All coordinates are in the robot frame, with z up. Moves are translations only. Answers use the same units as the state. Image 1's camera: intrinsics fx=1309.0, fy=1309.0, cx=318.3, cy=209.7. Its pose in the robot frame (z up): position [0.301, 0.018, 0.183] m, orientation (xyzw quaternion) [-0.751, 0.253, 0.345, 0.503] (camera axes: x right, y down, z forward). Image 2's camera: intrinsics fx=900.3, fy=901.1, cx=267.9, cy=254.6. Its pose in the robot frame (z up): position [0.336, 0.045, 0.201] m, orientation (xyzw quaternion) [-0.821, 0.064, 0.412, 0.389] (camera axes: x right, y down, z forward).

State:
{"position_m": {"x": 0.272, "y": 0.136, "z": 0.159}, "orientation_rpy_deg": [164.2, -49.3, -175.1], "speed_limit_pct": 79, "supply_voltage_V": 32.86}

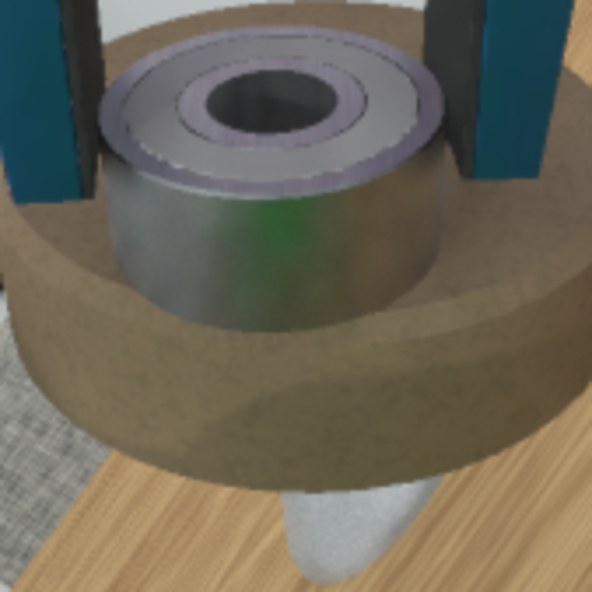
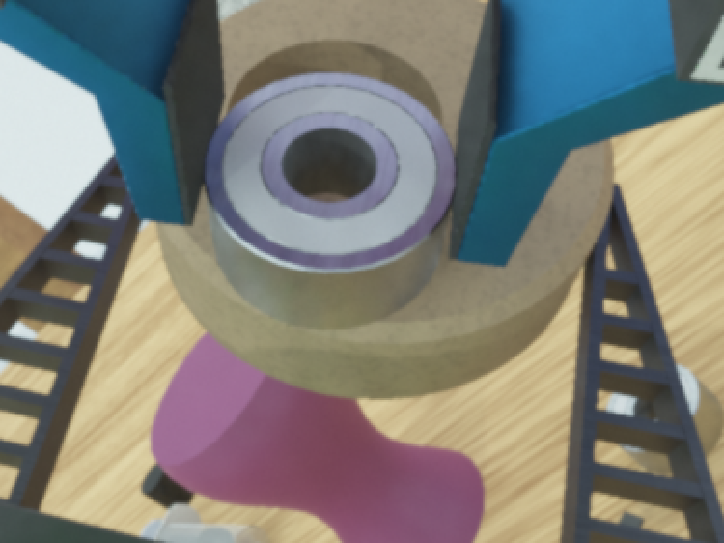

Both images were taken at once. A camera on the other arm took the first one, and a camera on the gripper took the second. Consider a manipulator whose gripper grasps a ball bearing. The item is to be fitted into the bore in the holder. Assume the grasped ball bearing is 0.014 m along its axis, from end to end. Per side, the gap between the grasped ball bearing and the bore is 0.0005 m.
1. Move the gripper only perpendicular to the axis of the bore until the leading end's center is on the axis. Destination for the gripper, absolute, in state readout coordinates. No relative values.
{"x": 0.274, "y": 0.156, "z": 0.164}
